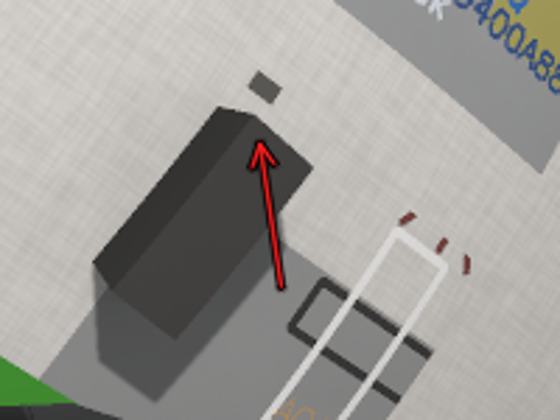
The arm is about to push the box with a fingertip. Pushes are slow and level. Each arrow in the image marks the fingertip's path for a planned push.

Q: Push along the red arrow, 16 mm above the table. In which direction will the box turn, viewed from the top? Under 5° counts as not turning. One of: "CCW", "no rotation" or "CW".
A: CCW
